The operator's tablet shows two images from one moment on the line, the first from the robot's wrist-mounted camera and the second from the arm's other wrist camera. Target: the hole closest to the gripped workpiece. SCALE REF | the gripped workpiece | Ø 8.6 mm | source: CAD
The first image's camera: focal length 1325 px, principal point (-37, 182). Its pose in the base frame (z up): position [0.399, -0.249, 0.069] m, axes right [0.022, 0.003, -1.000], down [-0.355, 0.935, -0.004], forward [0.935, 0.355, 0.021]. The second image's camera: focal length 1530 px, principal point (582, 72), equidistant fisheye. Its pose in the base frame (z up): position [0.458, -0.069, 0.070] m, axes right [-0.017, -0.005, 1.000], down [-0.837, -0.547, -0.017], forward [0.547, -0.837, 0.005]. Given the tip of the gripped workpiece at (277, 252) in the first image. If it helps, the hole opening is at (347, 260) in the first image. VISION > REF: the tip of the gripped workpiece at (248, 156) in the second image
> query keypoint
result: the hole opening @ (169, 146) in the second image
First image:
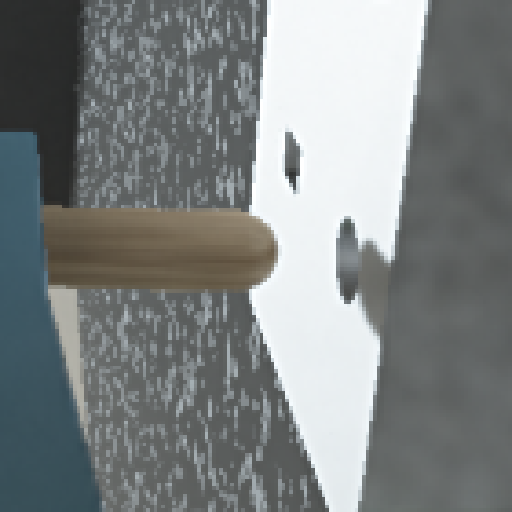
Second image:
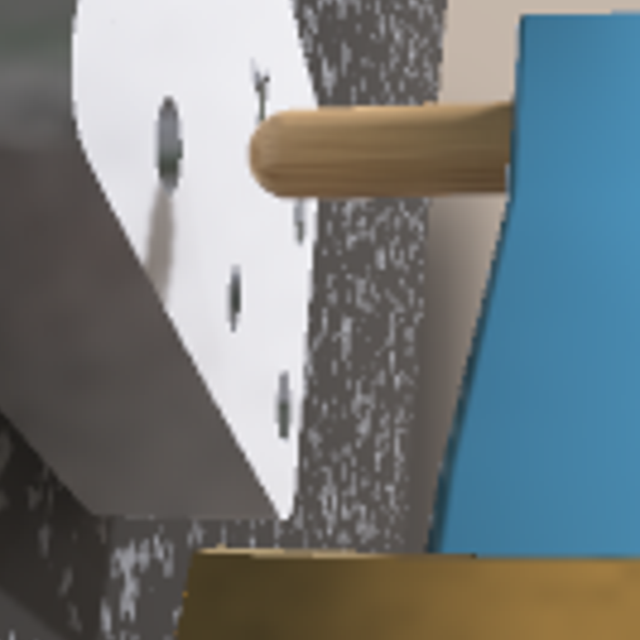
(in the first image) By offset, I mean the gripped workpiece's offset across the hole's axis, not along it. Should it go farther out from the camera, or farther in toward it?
Farther out from the camera, 1 mm.
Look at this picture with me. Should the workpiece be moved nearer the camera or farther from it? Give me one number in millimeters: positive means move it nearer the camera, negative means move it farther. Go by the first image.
-1 mm
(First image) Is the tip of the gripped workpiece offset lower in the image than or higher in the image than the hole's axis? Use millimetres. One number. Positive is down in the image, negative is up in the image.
-1
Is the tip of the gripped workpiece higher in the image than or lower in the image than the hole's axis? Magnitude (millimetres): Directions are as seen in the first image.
1 mm higher
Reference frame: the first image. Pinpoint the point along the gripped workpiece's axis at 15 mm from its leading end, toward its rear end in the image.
(136, 249)
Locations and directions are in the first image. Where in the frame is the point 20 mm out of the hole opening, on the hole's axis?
(159, 259)
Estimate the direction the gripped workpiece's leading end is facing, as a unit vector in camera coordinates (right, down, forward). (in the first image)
[1.00, 0.02, -0.04]
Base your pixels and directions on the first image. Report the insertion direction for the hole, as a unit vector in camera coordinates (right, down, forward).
[1.00, 0.00, -0.02]
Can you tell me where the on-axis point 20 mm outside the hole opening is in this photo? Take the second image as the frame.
(377, 144)
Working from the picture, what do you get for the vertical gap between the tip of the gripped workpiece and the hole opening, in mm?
8
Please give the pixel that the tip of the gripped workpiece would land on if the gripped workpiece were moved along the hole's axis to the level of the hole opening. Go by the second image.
(171, 156)
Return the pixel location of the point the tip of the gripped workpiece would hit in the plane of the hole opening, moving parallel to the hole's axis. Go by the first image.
(349, 252)
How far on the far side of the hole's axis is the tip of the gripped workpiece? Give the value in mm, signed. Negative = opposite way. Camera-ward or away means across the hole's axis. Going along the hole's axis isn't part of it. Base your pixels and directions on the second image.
+1
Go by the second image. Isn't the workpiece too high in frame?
No
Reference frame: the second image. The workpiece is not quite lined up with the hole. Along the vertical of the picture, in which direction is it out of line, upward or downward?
Downward
